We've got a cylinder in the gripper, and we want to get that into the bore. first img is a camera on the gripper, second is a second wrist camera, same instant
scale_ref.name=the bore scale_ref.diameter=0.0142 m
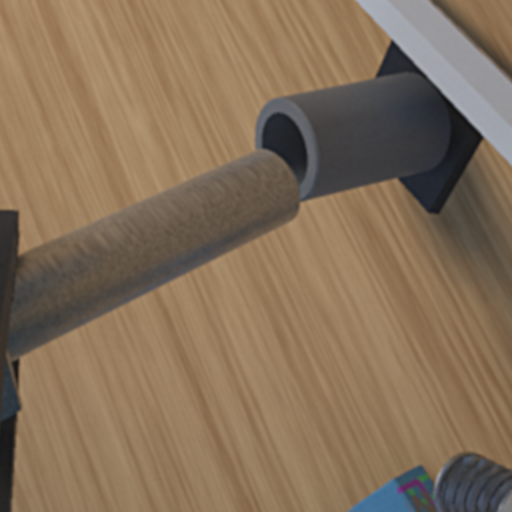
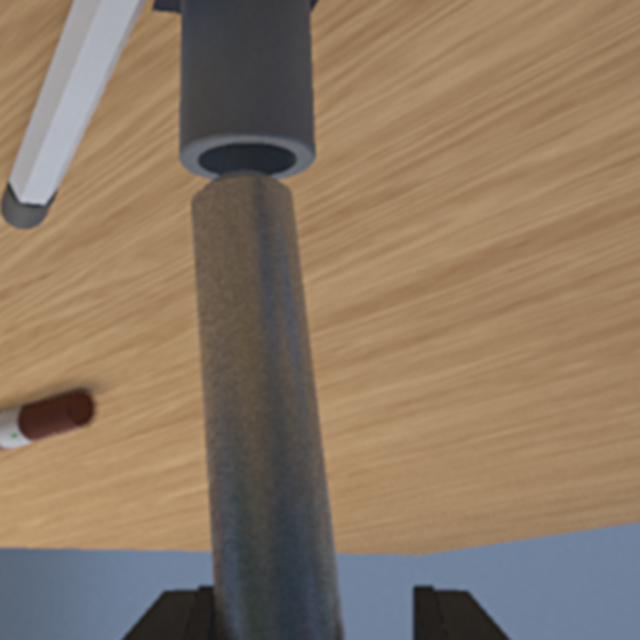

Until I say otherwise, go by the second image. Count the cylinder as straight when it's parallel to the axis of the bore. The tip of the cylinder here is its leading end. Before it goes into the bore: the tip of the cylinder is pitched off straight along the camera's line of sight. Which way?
Away from the lens
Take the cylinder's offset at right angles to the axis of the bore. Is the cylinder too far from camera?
No
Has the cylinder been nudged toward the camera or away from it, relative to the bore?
Toward it
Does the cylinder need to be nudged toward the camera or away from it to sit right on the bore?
Away from it
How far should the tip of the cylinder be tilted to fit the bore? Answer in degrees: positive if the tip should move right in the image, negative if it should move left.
+4.2°
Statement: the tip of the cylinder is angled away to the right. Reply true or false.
false
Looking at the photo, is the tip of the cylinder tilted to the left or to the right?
To the left.
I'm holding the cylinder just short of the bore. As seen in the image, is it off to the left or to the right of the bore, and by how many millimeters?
To the left, 1.0 mm
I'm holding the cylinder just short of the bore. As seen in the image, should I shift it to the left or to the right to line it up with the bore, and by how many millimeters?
To the right, 1.0 mm
